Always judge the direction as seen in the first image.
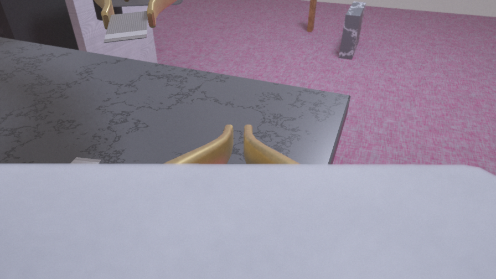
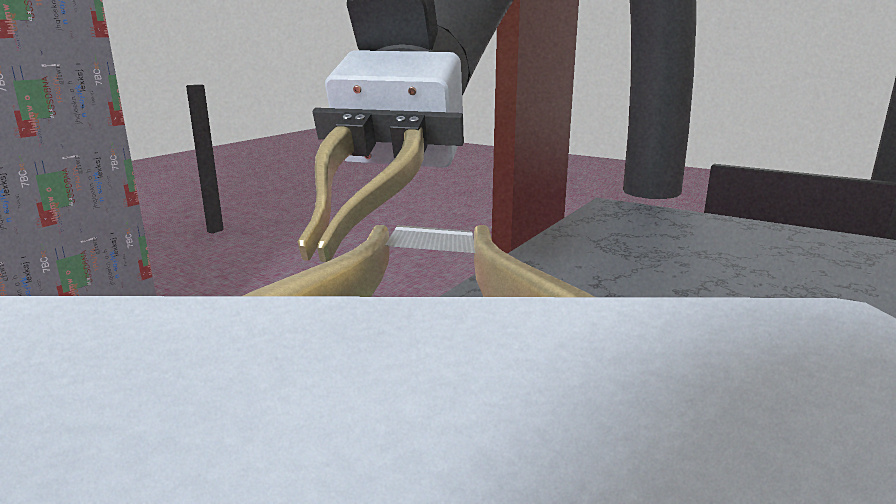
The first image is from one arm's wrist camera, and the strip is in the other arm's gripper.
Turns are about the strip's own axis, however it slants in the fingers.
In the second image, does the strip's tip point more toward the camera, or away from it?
away
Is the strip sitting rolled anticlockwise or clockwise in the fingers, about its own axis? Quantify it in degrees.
4° anticlockwise
